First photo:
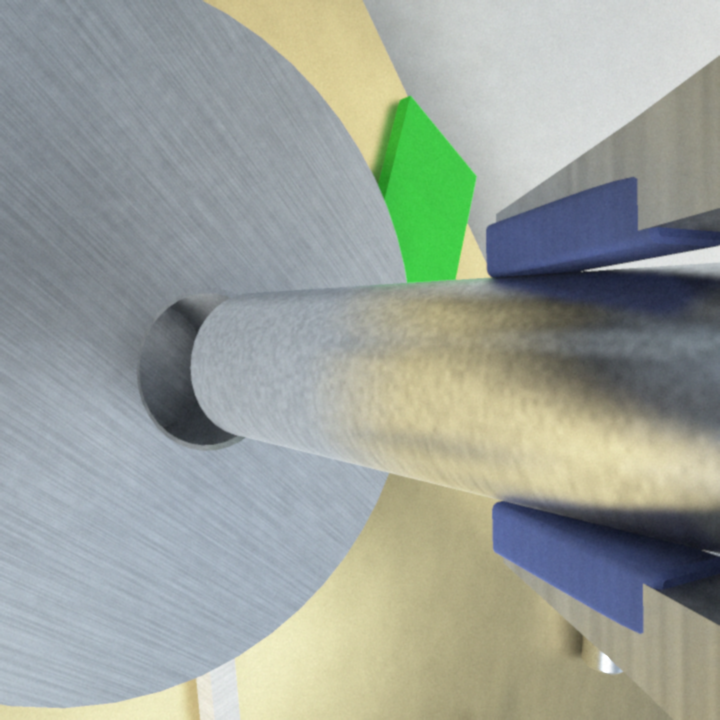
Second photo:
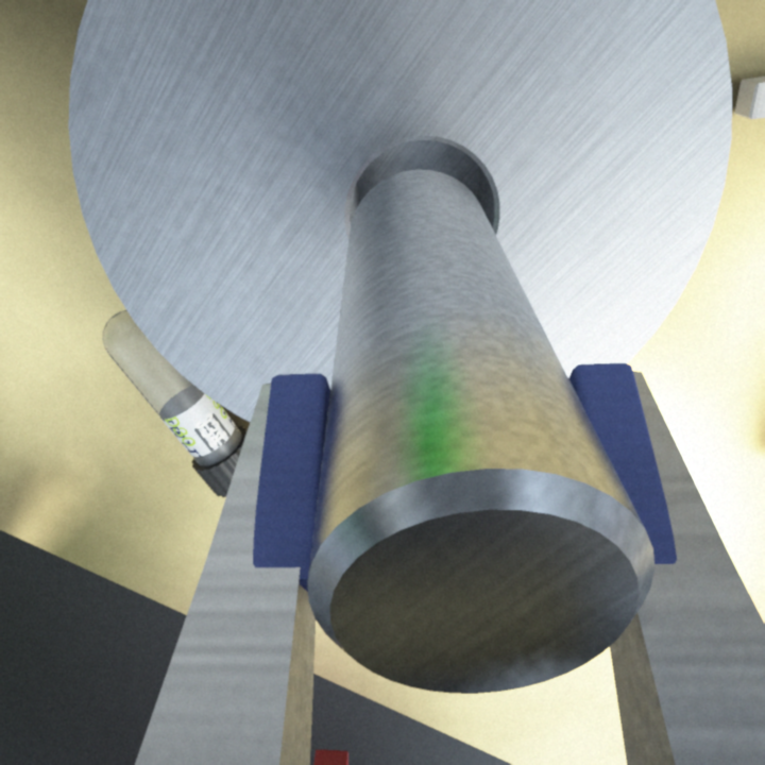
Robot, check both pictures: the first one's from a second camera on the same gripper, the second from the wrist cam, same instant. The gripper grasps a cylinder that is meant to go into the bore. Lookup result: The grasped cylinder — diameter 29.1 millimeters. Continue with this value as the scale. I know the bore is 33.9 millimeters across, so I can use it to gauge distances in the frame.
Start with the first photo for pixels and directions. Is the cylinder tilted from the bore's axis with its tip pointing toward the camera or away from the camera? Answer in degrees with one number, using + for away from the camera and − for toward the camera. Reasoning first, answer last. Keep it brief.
If it were straight, the cylinder would be seen about 36° from end-on
It's seen about 36° from end-on
Its tail end leans 36 - 36 = 0°
Answer: 0

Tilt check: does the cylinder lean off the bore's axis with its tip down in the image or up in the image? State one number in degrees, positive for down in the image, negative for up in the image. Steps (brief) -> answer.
Tip at (249, 364)
50 mm back along its center line: (459, 382)
If it were straight, that would be at (461, 370)
The difference has a component of 12.7 px down in the image
At about 7.02 px/mm, that's 12.7 / 7.02 = 1.8 mm
Its tail end leans asin(1.8 / 50) = 2° that way, so its tip points up in the image
Answer: -2

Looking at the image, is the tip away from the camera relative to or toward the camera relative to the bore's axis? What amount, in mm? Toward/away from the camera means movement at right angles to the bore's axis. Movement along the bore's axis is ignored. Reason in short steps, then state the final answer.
The first photo: tip at (249, 364), bore at (216, 369)
The second photo: tip at (417, 237), bore at (421, 219)
Let g be the gap along the axis, d the offset away from the first photo's camera, and s the offset downward in the first photo
s ≈ -1.3 mm
In the first photo it looks 6.6 mm out along the axis: 0.54 g + 0.84 d + 0.01 s = 6.6
In the second photo it looks 3.7 mm out along the axis: 0.3 g - 0.94 d + 0.14 s = 3.7
Solving: g = 12.5 mm, d = -0.1 mm
Answer: toward, 0.1 mm
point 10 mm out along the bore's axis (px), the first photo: (243, 370)
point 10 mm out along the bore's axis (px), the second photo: (423, 233)
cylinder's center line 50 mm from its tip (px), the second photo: (438, 362)
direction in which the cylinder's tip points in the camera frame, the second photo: [-0.01, -0.56, 0.83]
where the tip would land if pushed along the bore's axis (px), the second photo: (416, 219)
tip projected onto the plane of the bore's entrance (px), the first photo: (216, 363)
